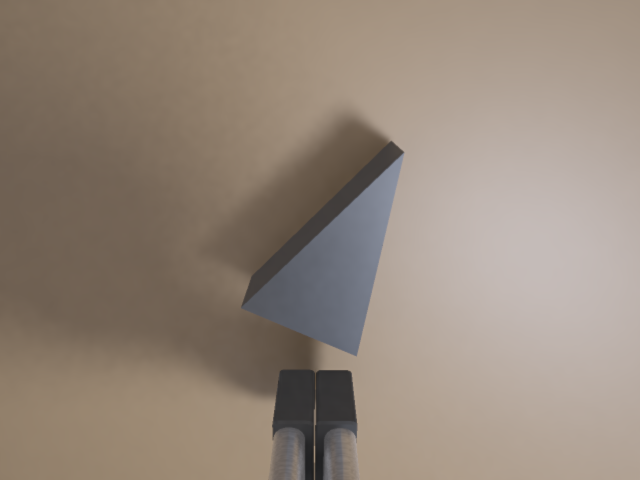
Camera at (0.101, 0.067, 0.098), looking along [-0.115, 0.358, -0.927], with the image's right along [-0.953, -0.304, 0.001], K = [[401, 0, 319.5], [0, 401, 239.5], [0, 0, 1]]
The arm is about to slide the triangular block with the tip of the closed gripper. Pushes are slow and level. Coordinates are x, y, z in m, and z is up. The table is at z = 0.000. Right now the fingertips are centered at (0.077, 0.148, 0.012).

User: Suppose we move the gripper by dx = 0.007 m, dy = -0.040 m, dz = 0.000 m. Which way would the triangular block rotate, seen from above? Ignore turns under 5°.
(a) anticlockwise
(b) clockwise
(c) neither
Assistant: a
